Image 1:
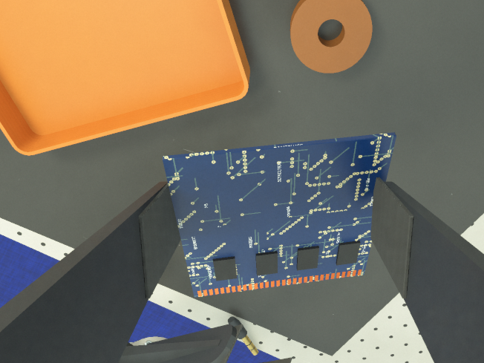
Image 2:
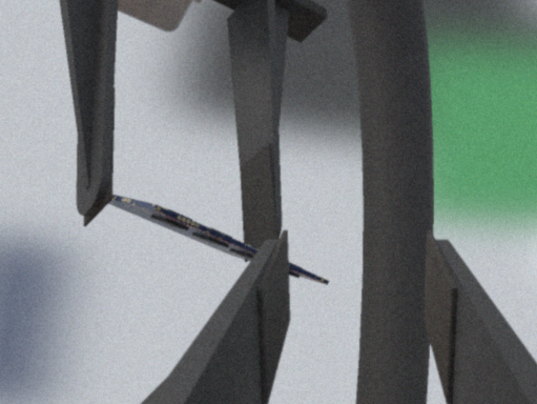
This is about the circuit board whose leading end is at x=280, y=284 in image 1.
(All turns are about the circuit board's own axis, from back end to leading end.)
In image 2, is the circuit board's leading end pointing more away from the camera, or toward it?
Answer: toward

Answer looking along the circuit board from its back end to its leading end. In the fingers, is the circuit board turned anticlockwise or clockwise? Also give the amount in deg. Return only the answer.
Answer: 9 degrees anticlockwise

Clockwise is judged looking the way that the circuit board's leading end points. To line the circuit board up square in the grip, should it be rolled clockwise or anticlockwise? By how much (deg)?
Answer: 9 degrees clockwise
